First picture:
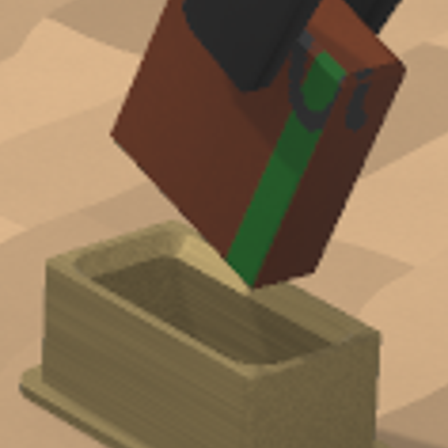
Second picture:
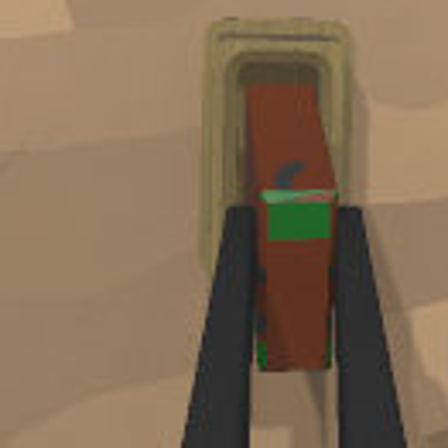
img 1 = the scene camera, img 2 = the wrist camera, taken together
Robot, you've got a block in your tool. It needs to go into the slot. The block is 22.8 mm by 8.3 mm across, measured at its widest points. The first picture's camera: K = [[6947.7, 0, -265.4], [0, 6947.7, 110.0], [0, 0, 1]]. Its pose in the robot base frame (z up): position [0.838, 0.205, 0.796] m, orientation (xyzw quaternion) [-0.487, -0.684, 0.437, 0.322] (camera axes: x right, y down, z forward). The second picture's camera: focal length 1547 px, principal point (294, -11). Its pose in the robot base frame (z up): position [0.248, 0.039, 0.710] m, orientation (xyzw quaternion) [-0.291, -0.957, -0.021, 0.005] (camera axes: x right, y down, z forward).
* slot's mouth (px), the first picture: (211, 297)
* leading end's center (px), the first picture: (209, 209)
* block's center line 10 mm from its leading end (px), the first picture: (244, 129)
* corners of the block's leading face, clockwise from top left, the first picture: (114, 142), (169, 129), (305, 276), (250, 291)
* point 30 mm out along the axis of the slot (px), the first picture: (225, 5)
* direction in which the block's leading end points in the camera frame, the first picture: [-0.29, 0.75, 0.60]
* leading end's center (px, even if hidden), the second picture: (278, 164)
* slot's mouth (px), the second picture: (277, 161)
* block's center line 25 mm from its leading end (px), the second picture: (296, 279)
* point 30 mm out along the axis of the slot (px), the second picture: (280, 202)
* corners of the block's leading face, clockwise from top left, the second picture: (250, 86), (308, 85), (304, 239), (249, 240)
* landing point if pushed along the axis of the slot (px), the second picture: (277, 154)
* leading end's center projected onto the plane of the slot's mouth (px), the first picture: (205, 293)
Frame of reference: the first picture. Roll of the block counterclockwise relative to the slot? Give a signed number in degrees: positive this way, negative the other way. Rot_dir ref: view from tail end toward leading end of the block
2
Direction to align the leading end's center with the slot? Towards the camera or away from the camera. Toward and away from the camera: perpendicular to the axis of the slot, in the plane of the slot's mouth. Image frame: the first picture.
towards
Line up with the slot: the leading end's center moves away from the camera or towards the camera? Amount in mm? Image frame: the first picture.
towards, 0.7 mm
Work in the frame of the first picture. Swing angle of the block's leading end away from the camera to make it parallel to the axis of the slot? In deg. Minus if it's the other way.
-13
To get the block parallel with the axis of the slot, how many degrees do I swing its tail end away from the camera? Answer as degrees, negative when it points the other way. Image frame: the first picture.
13
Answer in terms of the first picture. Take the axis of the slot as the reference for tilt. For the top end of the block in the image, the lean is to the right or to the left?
right
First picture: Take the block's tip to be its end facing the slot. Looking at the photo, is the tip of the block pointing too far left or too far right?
It's pointing too far left.
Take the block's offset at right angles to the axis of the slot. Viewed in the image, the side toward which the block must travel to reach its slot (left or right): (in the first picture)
Right
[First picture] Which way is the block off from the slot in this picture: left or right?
left
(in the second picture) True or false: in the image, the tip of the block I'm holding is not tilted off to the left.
False
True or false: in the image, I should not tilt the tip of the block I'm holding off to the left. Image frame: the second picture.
True
